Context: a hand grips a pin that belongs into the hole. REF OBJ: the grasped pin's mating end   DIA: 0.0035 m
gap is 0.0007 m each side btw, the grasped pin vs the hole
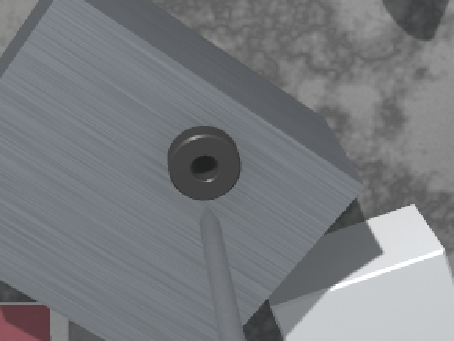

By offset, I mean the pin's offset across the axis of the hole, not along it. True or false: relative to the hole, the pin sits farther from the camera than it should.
True
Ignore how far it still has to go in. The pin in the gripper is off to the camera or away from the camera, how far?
Away from the camera, 5.8 mm.
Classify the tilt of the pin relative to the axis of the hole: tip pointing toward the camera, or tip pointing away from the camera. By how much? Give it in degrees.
0°
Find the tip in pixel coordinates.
(206, 207)
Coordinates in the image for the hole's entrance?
(205, 168)
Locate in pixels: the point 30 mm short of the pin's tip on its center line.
(227, 315)
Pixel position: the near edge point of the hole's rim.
(202, 156)
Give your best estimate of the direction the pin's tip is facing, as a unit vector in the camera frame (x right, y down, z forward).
[0.00, -0.31, 0.95]
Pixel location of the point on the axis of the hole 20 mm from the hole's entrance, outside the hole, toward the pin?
(217, 228)
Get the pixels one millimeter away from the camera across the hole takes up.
5.1
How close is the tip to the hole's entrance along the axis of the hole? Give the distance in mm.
3.2 mm
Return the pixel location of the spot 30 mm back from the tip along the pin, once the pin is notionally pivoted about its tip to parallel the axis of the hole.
(227, 315)
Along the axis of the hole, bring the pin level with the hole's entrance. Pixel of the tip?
(204, 199)
